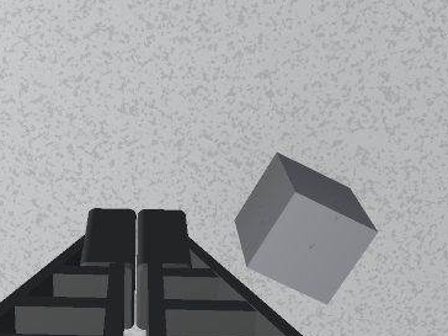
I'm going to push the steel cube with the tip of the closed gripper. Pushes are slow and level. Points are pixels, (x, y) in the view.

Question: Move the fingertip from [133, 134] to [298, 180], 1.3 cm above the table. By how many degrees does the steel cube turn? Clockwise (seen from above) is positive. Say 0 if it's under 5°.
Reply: 42
